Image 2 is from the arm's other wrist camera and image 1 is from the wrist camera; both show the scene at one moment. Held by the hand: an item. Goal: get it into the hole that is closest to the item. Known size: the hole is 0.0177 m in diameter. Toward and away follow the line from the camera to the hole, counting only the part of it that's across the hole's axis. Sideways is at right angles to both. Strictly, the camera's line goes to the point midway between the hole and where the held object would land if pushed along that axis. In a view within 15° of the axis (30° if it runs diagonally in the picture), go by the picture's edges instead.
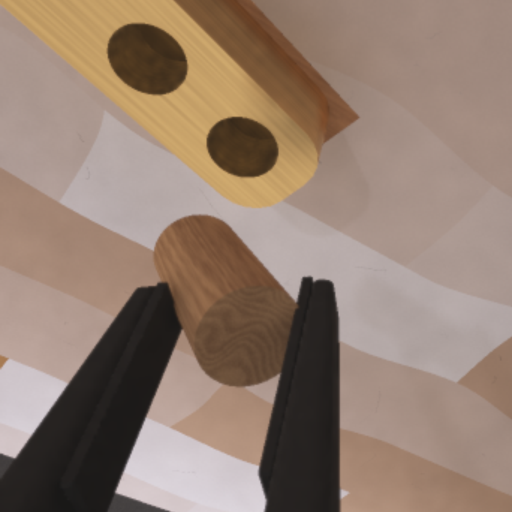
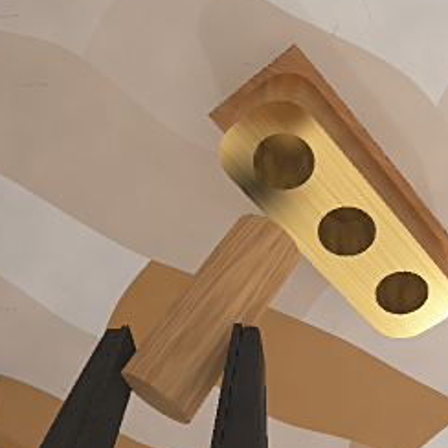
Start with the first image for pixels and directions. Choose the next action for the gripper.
Tilt the item's tail end 16.0 deg left and 29.0 deg away from the camera, pivoting on its tip. Then push it straight in.

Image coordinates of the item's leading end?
[197, 253]

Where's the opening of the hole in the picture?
[242, 148]

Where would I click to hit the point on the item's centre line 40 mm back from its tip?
[246, 329]

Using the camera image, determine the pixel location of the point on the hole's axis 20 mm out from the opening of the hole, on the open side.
[223, 191]

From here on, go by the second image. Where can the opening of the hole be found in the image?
[283, 162]

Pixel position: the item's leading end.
[267, 241]

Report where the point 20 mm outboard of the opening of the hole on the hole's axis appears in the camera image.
[277, 195]

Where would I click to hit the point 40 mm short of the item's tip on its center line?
[163, 386]

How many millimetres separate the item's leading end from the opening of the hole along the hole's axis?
43 mm

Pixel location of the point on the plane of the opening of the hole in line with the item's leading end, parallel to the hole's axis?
[283, 160]

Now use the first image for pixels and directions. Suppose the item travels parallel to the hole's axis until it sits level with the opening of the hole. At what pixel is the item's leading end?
[243, 149]
